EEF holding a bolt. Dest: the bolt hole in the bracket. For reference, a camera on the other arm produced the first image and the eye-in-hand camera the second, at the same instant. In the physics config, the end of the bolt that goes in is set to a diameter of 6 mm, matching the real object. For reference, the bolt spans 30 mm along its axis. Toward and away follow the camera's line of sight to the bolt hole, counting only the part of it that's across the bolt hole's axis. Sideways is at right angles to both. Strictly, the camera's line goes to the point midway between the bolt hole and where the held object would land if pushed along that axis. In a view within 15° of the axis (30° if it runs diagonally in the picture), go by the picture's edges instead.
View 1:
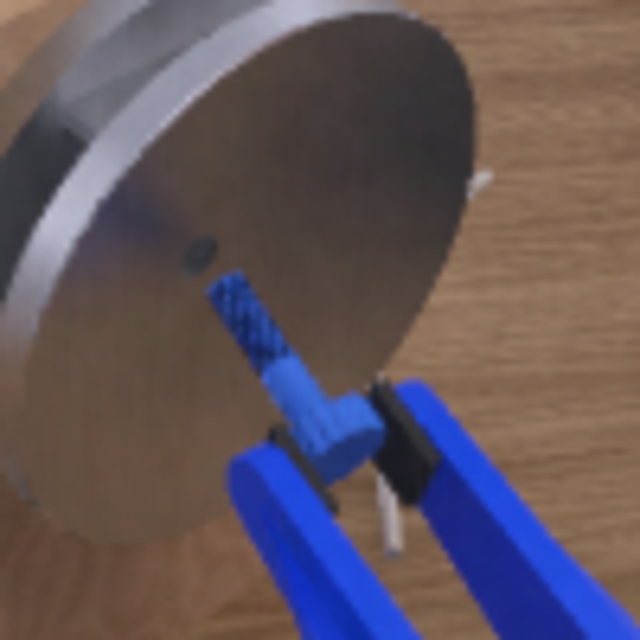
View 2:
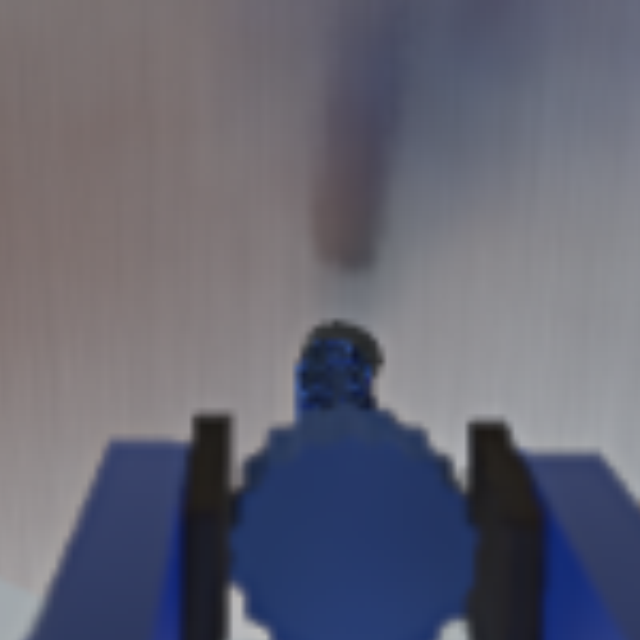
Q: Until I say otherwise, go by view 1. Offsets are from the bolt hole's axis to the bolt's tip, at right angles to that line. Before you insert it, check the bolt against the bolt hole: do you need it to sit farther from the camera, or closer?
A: Closer

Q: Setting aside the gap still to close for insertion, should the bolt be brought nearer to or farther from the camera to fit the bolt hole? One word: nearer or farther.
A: nearer

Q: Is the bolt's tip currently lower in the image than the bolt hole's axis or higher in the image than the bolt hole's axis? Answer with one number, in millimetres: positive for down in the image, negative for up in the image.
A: 1.1

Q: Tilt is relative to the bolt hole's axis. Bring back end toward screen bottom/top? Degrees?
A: Toward screen top, 17°

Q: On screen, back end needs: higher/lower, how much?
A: Higher, 17°

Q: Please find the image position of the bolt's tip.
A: [224, 286]

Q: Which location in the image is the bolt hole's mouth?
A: [199, 257]

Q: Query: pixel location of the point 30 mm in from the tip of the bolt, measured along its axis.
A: [339, 457]

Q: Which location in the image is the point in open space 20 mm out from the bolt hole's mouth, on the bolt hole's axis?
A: [299, 333]

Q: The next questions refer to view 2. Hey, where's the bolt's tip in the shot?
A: [332, 373]

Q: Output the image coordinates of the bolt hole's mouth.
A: [341, 356]

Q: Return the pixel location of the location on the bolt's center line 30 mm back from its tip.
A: [352, 554]

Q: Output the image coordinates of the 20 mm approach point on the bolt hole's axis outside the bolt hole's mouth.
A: [303, 521]

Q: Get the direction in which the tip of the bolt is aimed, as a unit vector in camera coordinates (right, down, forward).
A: [0.03, -0.12, 0.99]

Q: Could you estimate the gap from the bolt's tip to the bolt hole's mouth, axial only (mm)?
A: 5.1 mm

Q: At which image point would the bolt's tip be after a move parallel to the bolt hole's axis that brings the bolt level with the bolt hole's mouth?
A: [341, 336]

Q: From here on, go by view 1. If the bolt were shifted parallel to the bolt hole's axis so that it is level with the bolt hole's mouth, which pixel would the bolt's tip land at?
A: [199, 267]

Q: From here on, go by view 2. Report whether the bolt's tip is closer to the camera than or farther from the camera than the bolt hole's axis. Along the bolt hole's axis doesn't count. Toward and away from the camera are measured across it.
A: closer

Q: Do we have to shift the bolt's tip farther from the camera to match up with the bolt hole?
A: yes
